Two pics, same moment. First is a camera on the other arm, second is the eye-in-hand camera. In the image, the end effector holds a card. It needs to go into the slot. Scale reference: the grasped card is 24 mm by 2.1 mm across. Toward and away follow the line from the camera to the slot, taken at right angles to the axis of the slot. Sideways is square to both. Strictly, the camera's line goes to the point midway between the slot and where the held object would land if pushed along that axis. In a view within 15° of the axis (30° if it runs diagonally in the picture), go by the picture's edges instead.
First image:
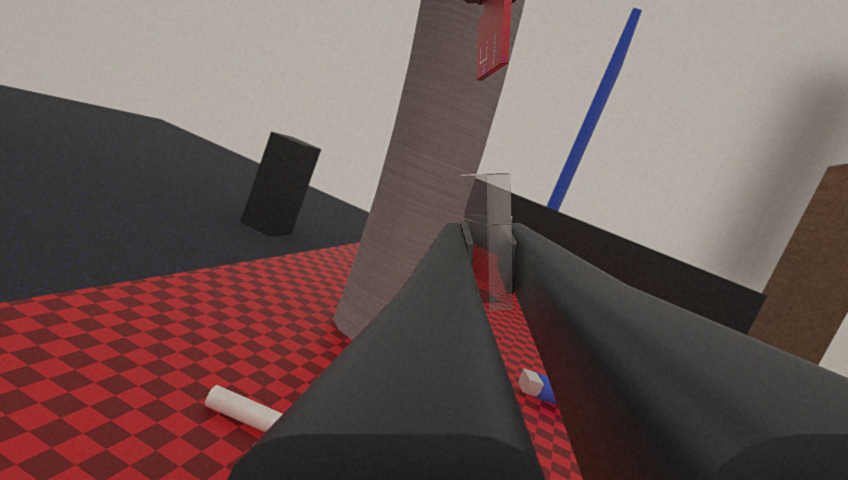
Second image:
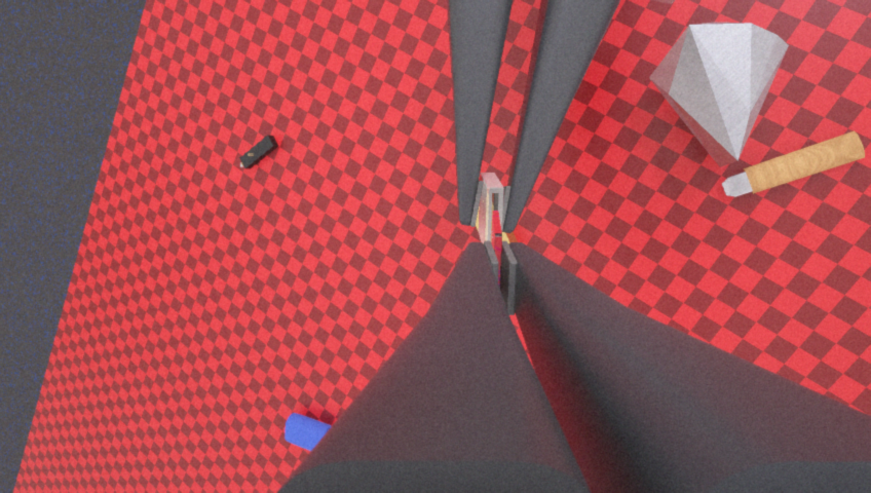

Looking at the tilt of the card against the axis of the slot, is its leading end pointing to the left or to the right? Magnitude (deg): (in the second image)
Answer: right, 4 deg

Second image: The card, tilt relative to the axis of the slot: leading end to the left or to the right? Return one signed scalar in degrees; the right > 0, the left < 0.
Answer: 4
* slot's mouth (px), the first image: (483, 173)
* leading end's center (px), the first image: (490, 72)
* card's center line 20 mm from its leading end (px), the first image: (494, 1)
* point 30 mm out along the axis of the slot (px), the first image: (480, 69)
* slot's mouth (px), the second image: (494, 222)
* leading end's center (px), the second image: (494, 244)
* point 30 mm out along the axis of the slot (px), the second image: (503, 244)
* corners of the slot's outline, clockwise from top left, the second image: (492, 192), (498, 192), (496, 251), (490, 251)
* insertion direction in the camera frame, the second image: [0.02, -0.28, 0.96]
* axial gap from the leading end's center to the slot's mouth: 29.1 mm
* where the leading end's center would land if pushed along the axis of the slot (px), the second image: (486, 222)
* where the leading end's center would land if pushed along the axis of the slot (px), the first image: (492, 173)

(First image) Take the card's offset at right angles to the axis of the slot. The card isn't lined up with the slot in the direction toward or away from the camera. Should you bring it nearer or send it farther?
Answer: Nearer

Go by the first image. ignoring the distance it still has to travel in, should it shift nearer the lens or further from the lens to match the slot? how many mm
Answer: nearer the lens, 0.9 mm

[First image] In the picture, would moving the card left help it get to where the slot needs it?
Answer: Yes
